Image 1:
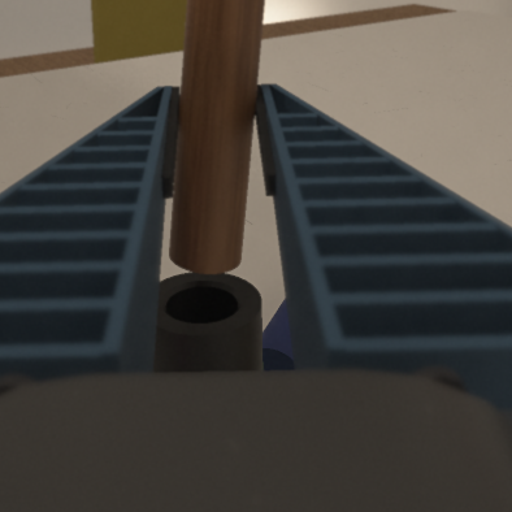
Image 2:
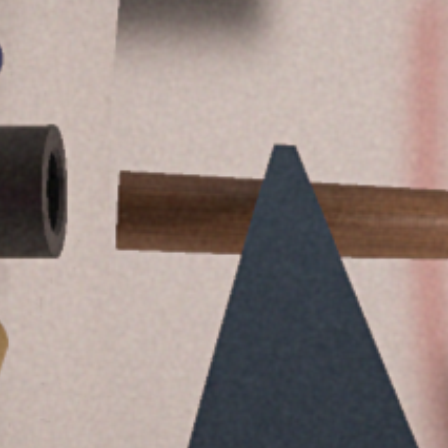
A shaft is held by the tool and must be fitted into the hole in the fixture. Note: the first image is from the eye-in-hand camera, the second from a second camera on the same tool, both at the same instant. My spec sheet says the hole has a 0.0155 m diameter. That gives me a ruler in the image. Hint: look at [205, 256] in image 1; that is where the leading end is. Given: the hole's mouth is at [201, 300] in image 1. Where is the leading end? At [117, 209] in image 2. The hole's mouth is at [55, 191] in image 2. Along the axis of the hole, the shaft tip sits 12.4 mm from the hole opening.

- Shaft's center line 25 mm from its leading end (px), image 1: [214, 139]
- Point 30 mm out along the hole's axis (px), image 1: [197, 167]
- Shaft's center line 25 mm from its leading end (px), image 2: [247, 216]
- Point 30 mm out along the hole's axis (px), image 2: [209, 189]
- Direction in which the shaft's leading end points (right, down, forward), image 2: [-0.95, -0.06, -0.29]
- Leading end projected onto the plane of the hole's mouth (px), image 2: [54, 210]
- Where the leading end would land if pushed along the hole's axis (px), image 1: [206, 311]

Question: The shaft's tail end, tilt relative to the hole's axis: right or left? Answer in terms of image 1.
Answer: Right

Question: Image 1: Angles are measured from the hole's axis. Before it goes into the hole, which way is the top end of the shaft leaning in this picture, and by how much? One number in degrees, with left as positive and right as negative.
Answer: -6°

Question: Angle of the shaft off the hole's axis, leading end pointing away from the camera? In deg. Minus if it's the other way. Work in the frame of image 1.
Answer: 0

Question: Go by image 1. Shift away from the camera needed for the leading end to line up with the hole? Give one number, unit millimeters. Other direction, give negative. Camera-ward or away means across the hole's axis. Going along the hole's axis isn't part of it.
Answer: 4.0

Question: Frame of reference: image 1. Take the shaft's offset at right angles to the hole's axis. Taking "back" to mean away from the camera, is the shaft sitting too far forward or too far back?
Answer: too far forward

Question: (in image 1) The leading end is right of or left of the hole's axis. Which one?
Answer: Right

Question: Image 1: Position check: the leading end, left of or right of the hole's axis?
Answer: Right
